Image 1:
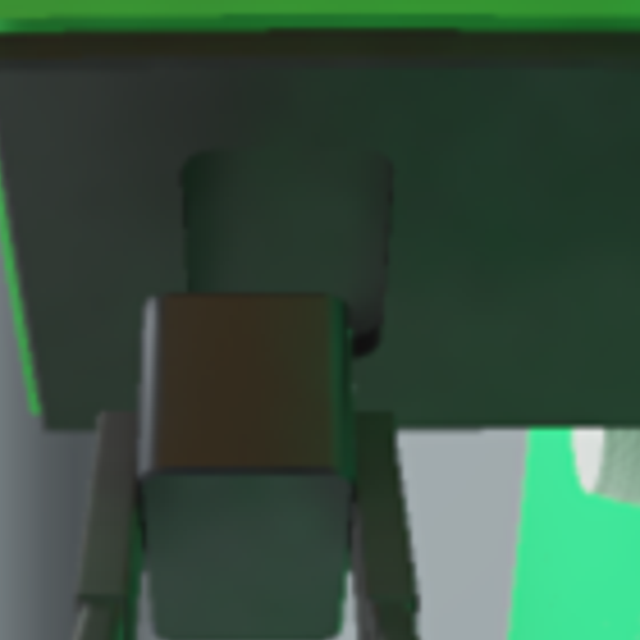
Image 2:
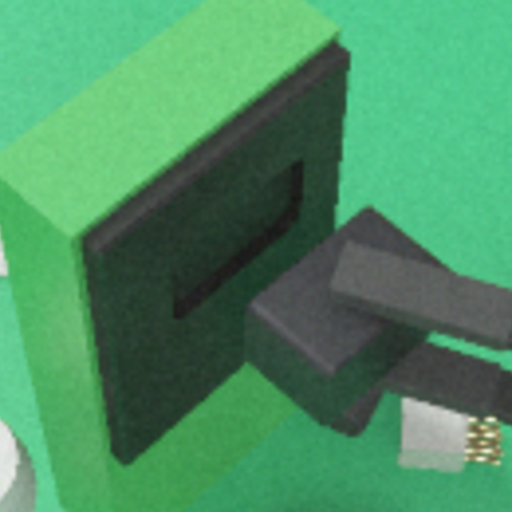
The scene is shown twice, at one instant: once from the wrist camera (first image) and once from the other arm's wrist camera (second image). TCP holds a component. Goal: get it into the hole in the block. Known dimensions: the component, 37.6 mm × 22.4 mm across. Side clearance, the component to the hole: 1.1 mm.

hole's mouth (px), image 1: (286, 261)
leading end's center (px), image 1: (246, 391)
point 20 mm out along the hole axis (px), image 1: (288, 394)
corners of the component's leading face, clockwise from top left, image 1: (148, 293), (345, 293), (332, 476), (161, 476)
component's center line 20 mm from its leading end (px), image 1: (246, 540)
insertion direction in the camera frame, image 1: [0.00, -0.79, 0.62]
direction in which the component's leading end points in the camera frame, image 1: [0.00, -0.79, 0.61]
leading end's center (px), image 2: (306, 281)
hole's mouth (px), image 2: (239, 240)
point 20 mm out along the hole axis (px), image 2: (306, 295)
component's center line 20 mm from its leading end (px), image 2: (376, 340)
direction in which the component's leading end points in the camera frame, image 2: [-0.71, -0.62, 0.34]
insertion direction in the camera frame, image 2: [-0.72, -0.61, 0.33]
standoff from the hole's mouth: 0.0196 m
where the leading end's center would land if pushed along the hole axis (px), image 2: (239, 226)
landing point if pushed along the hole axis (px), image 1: (247, 261)
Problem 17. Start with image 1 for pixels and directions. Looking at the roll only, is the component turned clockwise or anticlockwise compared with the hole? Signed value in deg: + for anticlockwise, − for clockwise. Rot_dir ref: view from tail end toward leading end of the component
-1
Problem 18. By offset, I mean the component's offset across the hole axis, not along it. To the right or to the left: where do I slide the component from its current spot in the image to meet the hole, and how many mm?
To the right, 4.9 mm
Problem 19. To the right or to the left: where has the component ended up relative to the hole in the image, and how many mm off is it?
To the left, 4.9 mm
